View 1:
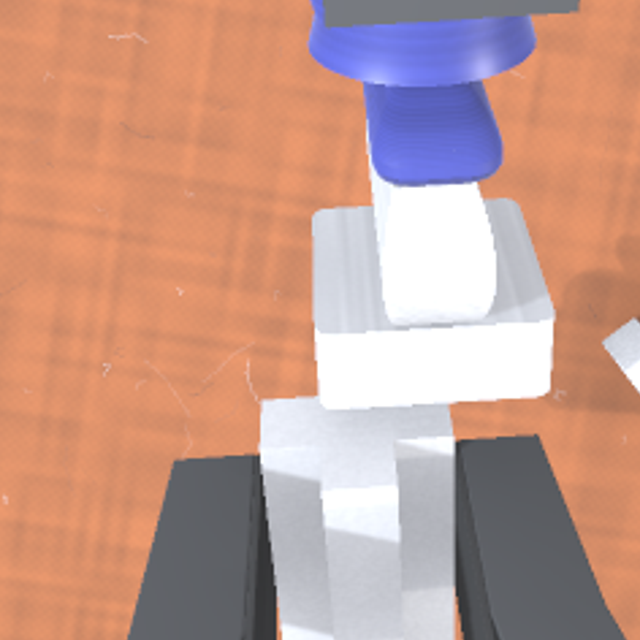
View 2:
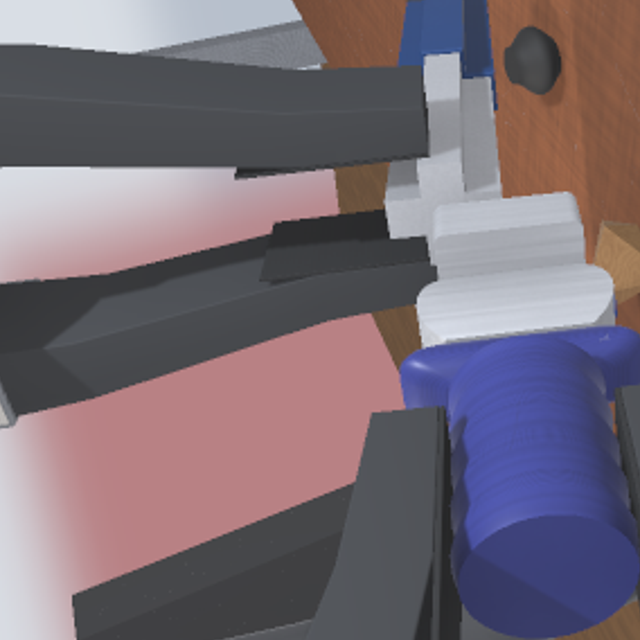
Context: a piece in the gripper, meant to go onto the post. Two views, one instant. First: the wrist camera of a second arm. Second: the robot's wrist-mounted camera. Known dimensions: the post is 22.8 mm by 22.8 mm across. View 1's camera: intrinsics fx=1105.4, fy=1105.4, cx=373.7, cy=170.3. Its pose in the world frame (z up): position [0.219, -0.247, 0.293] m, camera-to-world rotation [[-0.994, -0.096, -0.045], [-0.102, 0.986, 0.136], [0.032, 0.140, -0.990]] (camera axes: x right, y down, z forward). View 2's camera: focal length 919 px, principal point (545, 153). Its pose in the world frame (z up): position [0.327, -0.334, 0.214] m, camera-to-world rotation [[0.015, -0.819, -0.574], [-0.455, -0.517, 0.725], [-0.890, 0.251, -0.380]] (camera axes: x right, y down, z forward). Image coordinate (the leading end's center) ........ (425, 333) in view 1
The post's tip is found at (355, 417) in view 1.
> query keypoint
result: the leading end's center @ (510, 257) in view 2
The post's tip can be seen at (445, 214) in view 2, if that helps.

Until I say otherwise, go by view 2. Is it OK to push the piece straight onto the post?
Not yet. Move the piece 12 mm to the left and 9 mm nearer to the camera. Then slide it straight on.
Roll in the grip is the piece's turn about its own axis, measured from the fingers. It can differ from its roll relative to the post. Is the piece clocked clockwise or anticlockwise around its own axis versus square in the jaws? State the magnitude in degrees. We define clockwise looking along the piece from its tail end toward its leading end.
0 deg
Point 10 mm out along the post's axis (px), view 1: (351, 352)
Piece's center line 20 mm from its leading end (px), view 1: (423, 199)
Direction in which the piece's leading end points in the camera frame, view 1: [0.03, 0.87, 0.49]
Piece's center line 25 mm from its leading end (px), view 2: (519, 335)
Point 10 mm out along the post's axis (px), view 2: (445, 241)
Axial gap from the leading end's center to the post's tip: 3 mm
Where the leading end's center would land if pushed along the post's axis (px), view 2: (509, 249)
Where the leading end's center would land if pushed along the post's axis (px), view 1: (425, 349)
